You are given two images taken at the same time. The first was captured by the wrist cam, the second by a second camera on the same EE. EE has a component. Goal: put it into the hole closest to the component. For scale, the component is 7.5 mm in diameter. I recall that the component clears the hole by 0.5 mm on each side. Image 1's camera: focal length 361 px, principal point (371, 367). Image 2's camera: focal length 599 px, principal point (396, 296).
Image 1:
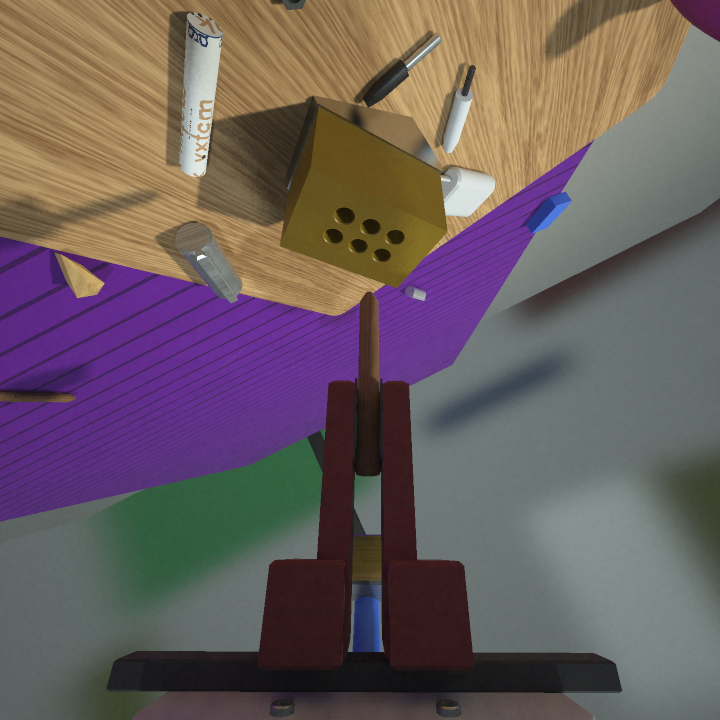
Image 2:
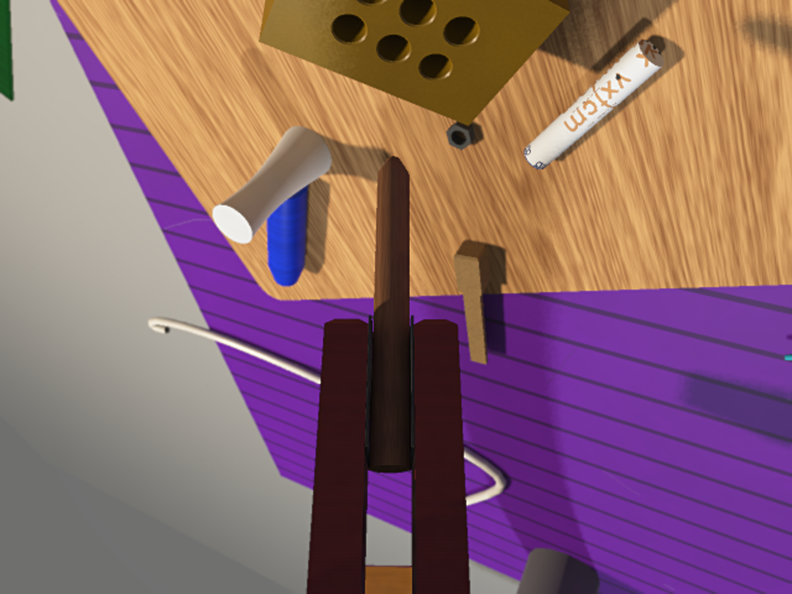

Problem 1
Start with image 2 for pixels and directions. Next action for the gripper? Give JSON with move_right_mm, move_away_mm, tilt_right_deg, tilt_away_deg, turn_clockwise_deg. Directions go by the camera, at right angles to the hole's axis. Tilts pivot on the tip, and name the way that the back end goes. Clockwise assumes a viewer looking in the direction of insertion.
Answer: {"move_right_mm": -0.2, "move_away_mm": 0.1, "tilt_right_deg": 0, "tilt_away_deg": 0, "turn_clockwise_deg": 0}
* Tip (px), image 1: (369, 294)
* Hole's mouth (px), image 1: (370, 227)
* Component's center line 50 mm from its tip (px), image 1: (368, 409)
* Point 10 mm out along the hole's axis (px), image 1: (370, 243)
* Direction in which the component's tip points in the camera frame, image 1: [0.00, -0.89, 0.46]
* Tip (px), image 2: (393, 160)
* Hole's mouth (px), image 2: (393, 49)
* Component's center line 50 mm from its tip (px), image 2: (390, 357)
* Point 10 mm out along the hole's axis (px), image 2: (393, 76)
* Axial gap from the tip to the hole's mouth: 0.0380 m
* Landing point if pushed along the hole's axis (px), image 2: (394, 48)
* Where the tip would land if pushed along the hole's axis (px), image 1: (369, 227)
